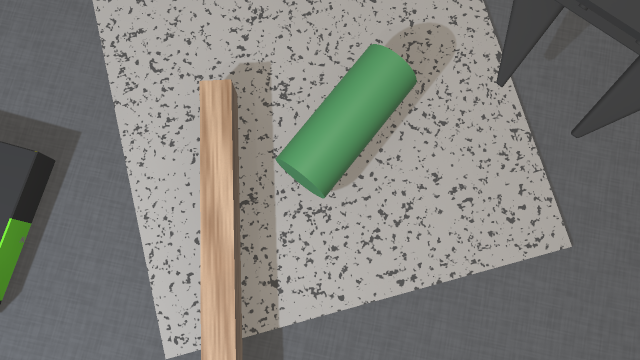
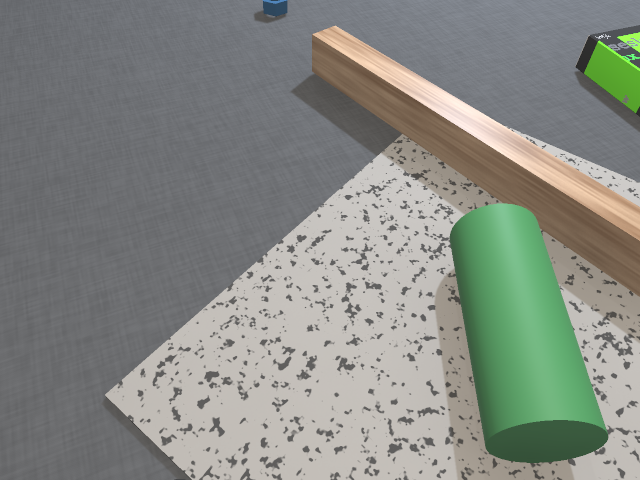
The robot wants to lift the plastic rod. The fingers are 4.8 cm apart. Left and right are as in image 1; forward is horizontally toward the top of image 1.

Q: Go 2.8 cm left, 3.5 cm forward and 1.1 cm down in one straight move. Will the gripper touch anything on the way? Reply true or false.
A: false
